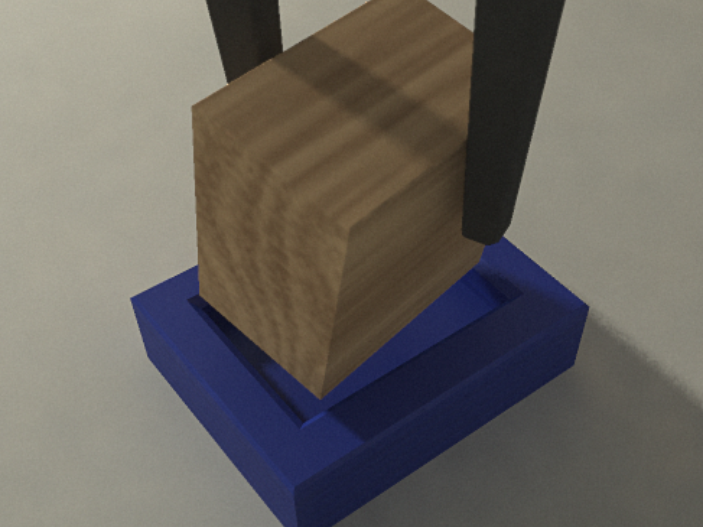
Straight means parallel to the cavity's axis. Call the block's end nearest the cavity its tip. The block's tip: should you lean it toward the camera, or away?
toward
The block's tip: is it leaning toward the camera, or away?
away
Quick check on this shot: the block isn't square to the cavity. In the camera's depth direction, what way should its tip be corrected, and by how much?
Toward the camera, 7°
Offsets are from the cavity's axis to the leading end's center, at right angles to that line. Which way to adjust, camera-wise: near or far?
Far.
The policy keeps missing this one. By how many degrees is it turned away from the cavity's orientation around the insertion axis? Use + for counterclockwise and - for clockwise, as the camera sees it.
11°
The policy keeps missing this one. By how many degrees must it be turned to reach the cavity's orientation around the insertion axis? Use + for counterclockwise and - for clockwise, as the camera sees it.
-11°
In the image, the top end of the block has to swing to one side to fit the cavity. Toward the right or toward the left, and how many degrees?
Toward the left, 7°
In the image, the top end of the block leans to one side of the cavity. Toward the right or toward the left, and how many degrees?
Toward the right, 7°
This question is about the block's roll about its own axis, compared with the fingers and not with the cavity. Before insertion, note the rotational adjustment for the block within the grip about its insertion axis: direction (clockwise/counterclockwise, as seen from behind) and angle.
Counterclockwise, 13°
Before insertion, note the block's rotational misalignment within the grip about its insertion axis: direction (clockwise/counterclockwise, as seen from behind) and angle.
Clockwise, 13°
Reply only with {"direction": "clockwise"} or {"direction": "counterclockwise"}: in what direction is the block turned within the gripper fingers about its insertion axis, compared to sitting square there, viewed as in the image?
{"direction": "clockwise"}
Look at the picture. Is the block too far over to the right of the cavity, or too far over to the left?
left
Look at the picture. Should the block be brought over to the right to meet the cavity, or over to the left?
right
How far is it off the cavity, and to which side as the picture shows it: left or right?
2 mm to the left
